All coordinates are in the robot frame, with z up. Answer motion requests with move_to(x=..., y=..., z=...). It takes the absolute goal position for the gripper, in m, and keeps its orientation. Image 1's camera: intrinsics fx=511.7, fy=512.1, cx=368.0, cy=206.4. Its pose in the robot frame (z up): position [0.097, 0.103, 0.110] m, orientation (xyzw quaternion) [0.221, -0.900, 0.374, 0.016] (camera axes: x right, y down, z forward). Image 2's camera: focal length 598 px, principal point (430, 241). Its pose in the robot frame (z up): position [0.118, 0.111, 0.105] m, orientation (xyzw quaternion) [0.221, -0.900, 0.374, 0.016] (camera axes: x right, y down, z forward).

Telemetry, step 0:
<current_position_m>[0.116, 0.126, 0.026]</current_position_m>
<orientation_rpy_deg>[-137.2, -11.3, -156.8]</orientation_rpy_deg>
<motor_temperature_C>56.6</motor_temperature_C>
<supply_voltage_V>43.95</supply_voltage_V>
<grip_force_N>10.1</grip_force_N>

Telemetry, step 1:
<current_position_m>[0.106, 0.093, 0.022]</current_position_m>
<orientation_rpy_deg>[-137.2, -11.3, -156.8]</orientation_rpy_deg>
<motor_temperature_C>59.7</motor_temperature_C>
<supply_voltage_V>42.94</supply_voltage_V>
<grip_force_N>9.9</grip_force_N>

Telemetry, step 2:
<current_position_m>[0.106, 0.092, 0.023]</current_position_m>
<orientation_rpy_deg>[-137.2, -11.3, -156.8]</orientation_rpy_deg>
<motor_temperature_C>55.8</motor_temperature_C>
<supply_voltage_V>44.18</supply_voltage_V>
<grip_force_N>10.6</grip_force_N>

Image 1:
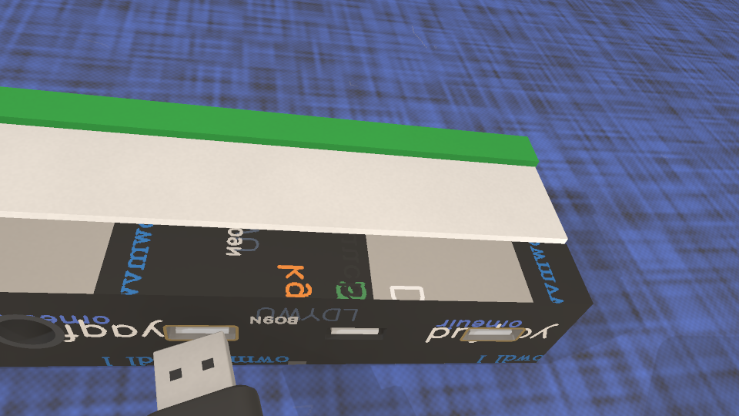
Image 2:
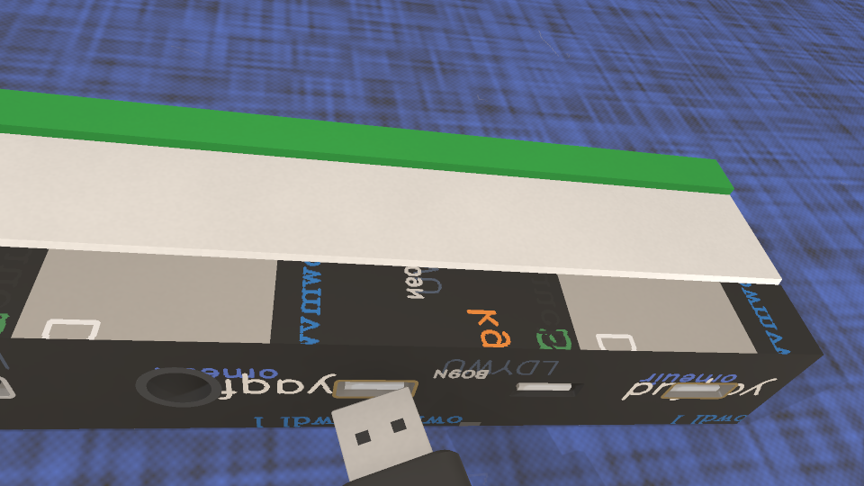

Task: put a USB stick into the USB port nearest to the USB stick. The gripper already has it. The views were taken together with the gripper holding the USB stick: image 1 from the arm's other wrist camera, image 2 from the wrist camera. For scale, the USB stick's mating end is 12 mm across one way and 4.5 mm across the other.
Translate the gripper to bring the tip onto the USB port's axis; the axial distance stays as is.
move_to(x=0.105, y=0.091, z=0.020)

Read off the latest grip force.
10.6 N

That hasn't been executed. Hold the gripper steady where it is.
move_to(x=0.106, y=0.092, z=0.023)
